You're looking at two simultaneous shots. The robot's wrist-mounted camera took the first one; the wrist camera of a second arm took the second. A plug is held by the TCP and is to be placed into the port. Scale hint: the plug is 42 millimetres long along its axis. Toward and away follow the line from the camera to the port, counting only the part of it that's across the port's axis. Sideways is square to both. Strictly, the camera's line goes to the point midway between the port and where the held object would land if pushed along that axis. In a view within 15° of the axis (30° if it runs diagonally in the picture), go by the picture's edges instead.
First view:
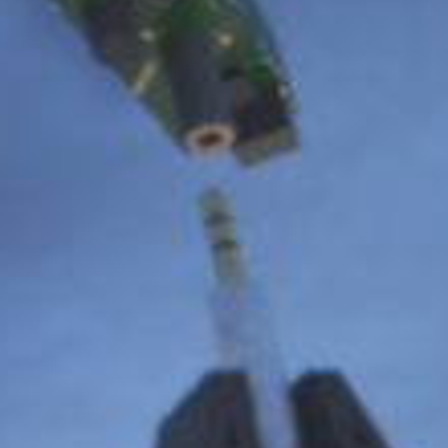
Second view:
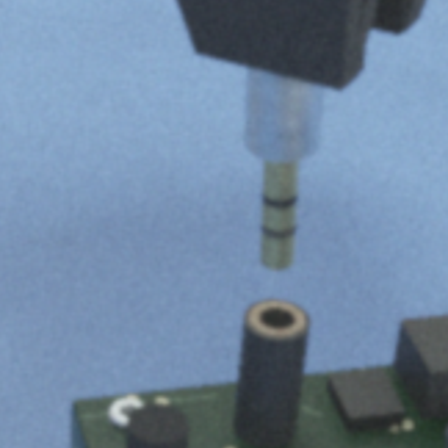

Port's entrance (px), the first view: (209, 139)
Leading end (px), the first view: (211, 193)
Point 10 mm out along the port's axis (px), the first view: (226, 209)
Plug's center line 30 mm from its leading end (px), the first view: (263, 425)
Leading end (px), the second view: (277, 264)
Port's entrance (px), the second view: (277, 318)
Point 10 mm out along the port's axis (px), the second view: (286, 239)
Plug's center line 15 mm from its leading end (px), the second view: (282, 133)
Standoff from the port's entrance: 7.8 mm
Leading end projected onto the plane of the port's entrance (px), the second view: (269, 326)
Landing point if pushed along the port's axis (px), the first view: (198, 138)
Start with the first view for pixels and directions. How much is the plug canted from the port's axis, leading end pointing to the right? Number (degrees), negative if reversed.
-1
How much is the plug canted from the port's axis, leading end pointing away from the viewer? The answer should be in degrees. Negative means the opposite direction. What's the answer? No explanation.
3
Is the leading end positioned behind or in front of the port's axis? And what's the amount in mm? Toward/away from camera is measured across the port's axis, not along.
In front, 0.8 mm
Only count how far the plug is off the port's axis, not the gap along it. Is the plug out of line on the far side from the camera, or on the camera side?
On the camera side, 0.8 mm.
